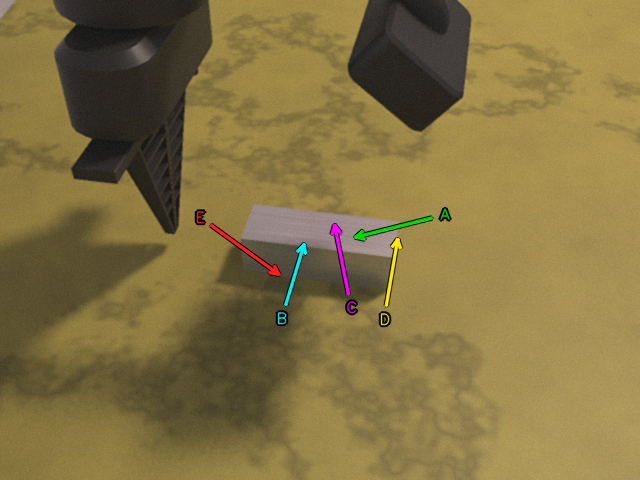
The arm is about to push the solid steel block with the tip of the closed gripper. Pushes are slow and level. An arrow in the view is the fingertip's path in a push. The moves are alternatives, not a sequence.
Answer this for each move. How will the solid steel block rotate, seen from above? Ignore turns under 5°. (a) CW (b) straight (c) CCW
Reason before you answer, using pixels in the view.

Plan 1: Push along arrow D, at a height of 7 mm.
Center of mass: (320, 246)
Path: (386, 305) to (397, 239)
Looking along the push, its line passes 35 mm right of the center of mass.
Pushing on the right turns it counterclockwise.
Answer: c

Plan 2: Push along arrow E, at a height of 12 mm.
Center of mass: (320, 246)
Path: (211, 225) to (278, 274)
Looking along the push, its line passes 28 mm right of the center of mass.
Pushing on the right turns it counterclockwise.
Answer: c

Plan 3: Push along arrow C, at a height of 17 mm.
Center of mass: (320, 246)
Path: (348, 294) to (334, 225)
Looking along the push, its line passes 7 mm right of the center of mass.
Pushing on the right turns it counterclockwise.
Answer: c
